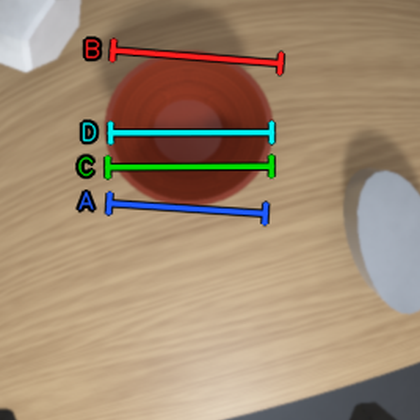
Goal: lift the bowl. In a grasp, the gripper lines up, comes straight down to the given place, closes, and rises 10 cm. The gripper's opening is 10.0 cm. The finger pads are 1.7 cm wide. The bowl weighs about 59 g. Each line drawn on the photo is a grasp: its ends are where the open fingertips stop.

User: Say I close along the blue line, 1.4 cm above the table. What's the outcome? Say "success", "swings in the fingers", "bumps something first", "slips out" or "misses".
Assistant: slips out
